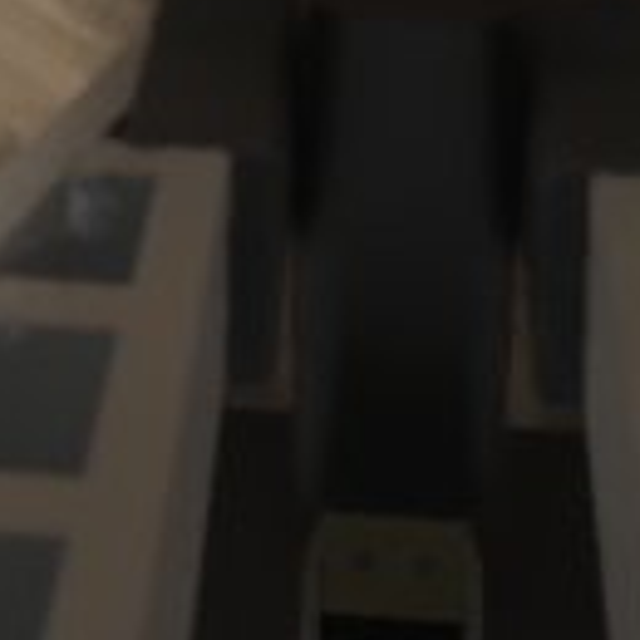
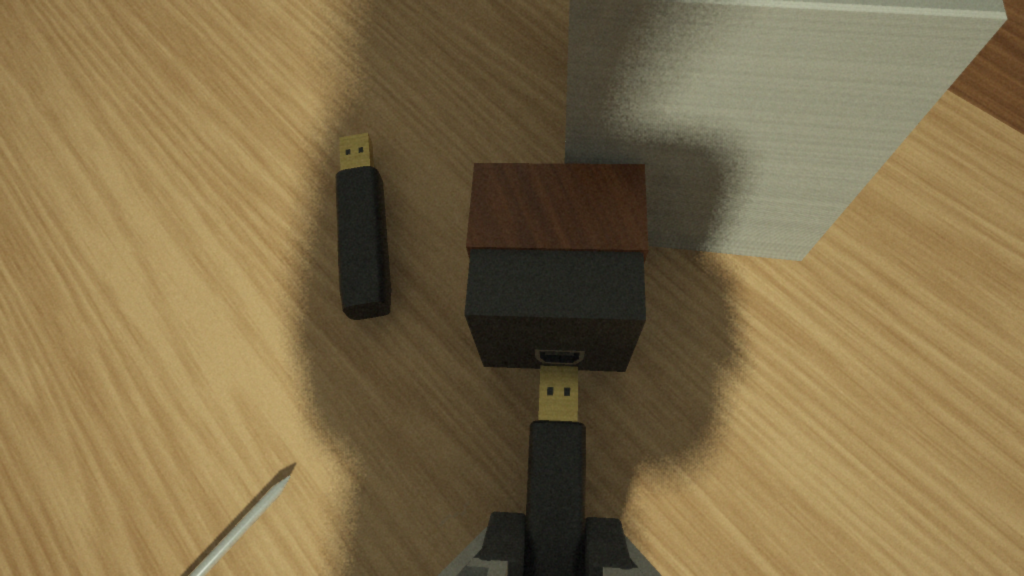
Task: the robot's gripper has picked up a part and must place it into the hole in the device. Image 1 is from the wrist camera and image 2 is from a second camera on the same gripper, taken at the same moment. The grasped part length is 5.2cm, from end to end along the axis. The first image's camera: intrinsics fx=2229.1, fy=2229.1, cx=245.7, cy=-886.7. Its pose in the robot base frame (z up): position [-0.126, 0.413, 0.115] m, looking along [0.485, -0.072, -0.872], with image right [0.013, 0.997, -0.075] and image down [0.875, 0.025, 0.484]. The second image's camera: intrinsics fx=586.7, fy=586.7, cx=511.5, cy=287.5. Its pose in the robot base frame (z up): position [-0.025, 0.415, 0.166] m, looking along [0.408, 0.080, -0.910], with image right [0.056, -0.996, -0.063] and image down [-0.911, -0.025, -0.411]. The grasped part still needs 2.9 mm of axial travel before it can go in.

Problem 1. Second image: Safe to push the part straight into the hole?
Yes. It's lined up and straight, so slide it straight in.
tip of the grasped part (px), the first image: (393, 552)
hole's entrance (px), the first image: (392, 580)
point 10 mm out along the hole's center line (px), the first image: (396, 482)
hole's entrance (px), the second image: (559, 357)
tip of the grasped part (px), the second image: (559, 370)
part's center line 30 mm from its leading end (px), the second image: (555, 517)
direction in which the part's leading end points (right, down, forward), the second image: [0.06, -0.91, 0.41]
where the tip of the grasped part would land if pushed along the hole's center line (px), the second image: (559, 357)
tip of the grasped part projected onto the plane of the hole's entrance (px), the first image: (392, 580)
